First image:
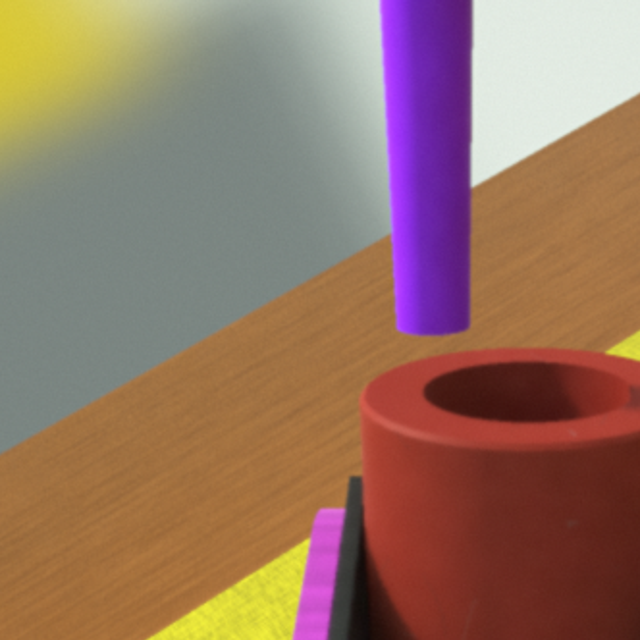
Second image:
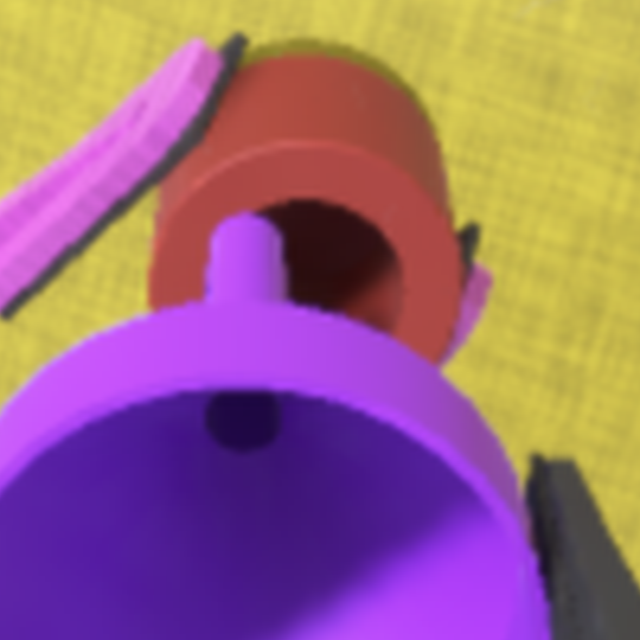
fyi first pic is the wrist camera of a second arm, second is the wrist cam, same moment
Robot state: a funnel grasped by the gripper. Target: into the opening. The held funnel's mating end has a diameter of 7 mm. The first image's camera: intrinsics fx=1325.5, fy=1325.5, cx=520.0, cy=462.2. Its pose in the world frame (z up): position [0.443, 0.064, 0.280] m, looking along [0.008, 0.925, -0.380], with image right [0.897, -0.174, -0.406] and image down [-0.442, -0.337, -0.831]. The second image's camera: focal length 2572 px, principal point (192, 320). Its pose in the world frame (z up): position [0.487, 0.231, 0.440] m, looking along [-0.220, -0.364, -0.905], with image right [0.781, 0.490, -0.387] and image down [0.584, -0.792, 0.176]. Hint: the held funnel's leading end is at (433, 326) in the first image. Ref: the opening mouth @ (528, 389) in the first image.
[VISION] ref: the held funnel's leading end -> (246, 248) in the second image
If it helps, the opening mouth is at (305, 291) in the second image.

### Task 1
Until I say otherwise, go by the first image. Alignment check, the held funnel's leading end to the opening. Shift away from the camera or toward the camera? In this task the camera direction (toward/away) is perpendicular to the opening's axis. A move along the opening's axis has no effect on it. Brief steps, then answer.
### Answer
The first image: tip at (433, 326), opening at (528, 389)
The second image: tip at (246, 248), opening at (305, 291)
Let g be the gap along the axis, d the offset away from the first image's camera, and s the offset to the right in the first image
s ≈ -7.2 mm
In the first image it looks 4.9 mm out along the axis: 0.96 g + 0.29 d + 0.01 s = 4.9
In the second image it looks -3.5 mm out along the axis: 0.39 g - 0.7 d + 0.59 s = -3.5
Solving: g = 4.7 mm, d = 1.6 mm
=> toward

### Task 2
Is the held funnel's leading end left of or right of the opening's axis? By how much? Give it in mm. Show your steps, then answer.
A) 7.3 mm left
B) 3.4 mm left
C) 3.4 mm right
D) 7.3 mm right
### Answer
Tip at (433, 326), opening at (528, 389)
Gap along the axis ≈ 4.7 mm
Pushed straight in, it lands at (435, 385)
Its miss has a component of 93.1 px left
Scale that way ≈ 12.84 px/mm
Offset = 93.1 / 12.84 = 7.3 mm
=> A

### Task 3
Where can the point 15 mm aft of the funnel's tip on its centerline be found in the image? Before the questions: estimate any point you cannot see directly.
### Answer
(429, 126)

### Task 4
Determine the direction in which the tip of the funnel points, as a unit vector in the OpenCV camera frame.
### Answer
[0.00, 0.94, 0.34]

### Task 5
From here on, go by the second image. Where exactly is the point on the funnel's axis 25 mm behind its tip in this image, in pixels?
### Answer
(244, 380)

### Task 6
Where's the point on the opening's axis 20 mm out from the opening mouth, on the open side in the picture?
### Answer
(307, 395)

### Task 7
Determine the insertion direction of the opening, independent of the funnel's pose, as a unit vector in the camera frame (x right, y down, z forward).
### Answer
[0.03, -0.40, 0.92]

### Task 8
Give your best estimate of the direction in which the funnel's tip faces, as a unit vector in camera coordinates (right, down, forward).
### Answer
[0.03, -0.40, 0.92]

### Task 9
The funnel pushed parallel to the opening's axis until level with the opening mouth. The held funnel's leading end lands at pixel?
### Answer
(247, 226)

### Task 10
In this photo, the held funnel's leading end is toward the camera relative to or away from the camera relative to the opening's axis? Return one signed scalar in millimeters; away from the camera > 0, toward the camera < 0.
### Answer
-5.7

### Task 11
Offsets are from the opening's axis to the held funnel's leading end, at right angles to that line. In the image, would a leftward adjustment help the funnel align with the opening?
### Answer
No

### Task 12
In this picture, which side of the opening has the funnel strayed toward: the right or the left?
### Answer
It has strayed toward the left.
